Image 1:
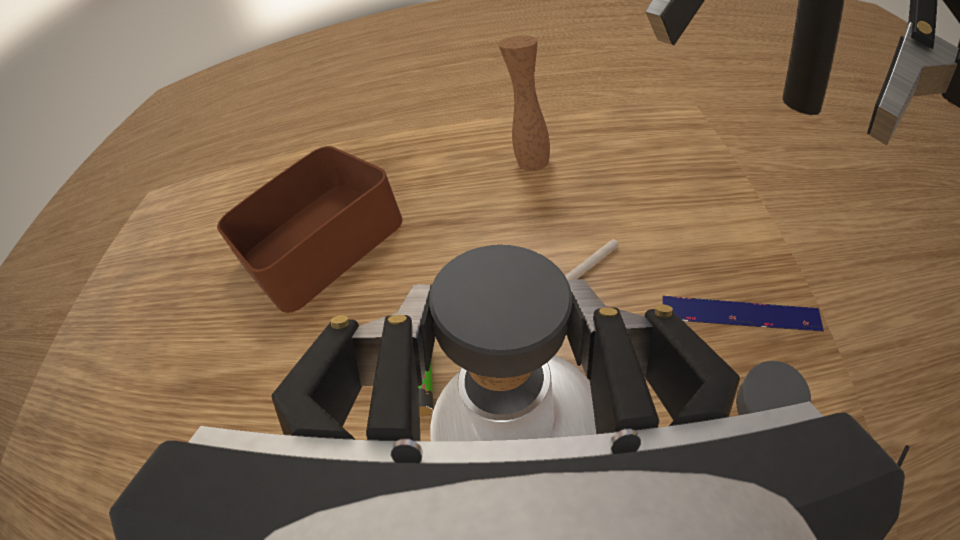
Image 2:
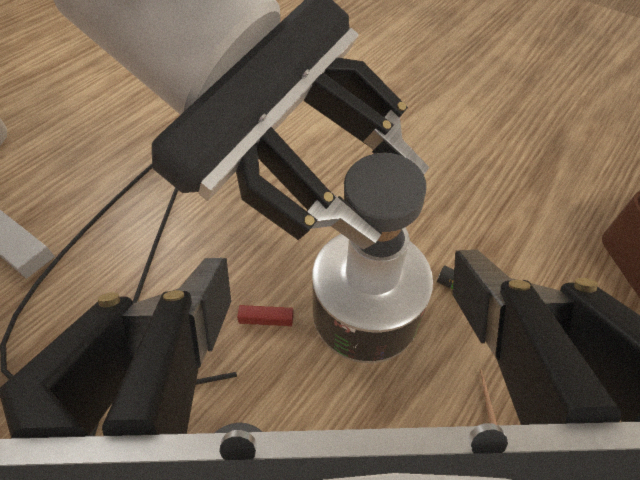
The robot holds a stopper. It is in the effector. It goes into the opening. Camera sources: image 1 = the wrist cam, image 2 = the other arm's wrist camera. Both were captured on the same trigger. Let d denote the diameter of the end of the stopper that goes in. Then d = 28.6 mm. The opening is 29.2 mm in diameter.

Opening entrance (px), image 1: (503, 378)
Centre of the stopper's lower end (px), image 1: (500, 362)
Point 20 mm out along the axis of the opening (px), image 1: (496, 349)
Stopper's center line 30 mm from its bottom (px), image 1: (500, 308)
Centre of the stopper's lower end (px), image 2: (381, 223)
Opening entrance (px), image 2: (379, 236)
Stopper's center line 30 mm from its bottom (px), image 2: (384, 191)
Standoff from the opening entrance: 12 mm
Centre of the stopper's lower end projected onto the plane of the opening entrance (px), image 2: (379, 236)
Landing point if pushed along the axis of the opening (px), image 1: (504, 378)
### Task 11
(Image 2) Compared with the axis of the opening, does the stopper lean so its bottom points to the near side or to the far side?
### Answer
Far side
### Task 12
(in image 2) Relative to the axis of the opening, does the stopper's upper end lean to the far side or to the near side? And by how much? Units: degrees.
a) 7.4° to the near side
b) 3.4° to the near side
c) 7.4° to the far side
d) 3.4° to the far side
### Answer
a
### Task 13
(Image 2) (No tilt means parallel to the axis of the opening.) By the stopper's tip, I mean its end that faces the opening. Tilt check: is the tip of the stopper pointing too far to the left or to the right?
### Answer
right
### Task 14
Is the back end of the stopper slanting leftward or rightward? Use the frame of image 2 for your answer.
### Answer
It slants leftward.
